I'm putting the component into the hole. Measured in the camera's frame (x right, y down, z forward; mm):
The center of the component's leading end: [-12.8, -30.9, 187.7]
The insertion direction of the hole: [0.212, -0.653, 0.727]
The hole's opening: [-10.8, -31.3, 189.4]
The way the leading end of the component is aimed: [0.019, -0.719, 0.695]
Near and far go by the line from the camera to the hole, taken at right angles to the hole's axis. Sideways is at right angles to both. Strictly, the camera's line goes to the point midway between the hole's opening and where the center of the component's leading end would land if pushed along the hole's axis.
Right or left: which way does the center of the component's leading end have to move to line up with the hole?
right
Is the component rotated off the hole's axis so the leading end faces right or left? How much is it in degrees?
left, 12°
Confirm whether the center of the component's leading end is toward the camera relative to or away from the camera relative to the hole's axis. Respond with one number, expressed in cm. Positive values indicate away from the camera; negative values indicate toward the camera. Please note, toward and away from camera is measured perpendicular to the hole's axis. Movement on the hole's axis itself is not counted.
0.0
